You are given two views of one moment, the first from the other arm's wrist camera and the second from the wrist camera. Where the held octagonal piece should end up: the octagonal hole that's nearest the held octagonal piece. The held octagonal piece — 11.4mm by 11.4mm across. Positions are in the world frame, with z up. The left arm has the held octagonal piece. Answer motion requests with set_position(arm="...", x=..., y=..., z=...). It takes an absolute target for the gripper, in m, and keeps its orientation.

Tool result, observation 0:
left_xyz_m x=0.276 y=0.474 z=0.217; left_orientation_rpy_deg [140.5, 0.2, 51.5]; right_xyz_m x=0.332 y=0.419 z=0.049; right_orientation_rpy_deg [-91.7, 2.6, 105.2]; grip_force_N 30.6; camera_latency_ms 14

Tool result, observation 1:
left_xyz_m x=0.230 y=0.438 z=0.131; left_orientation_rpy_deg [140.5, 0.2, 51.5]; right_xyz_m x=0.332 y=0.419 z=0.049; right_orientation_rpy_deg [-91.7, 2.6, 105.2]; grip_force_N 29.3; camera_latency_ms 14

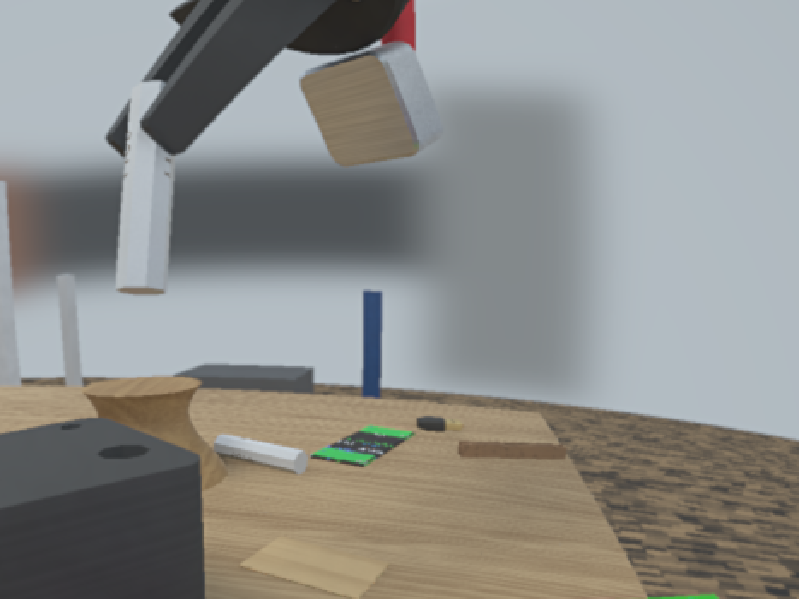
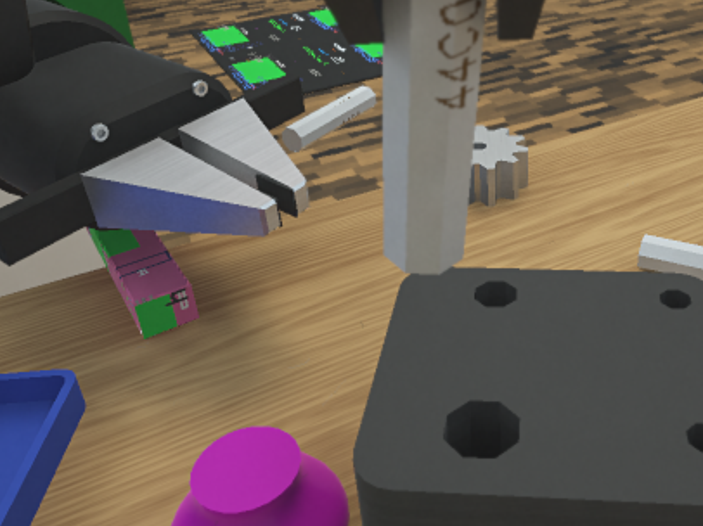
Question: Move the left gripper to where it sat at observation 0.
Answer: set_position(arm="left", x=0.276, y=0.474, z=0.217)
